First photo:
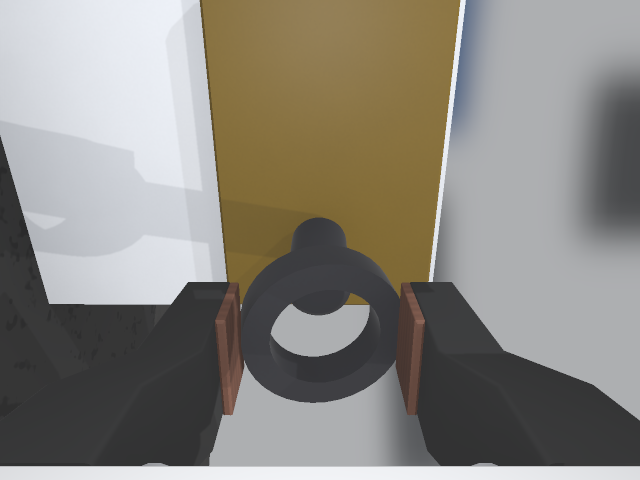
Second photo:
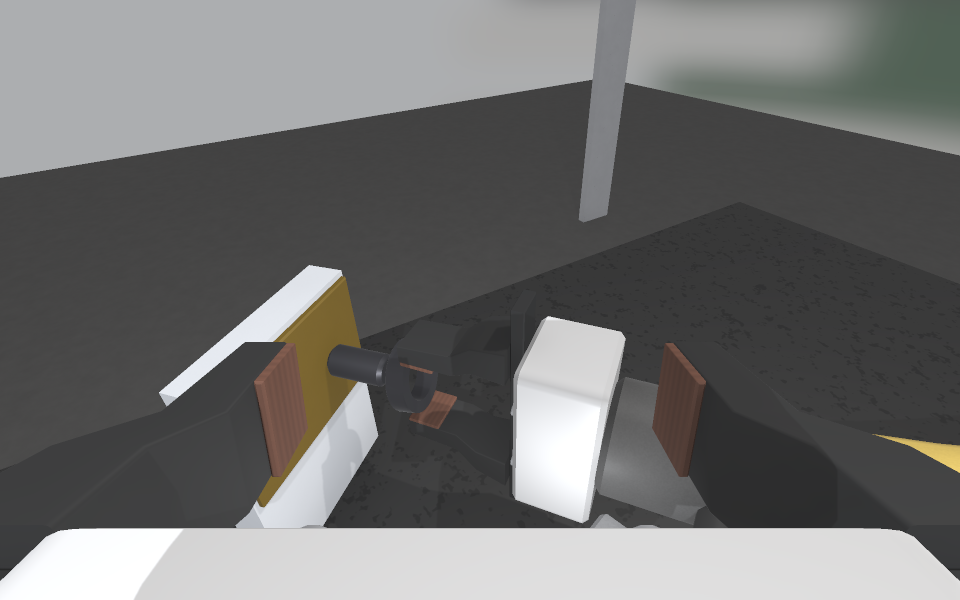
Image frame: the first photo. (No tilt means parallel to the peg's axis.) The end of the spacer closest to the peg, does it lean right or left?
It leans left.

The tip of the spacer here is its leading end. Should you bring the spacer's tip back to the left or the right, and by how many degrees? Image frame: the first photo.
The right, 10°
